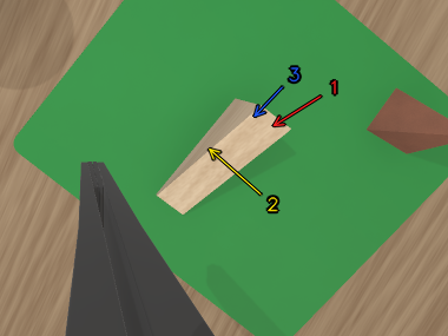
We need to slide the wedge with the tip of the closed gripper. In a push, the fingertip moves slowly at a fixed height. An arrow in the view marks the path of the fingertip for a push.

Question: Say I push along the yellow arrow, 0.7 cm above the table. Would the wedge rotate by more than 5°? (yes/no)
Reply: yes
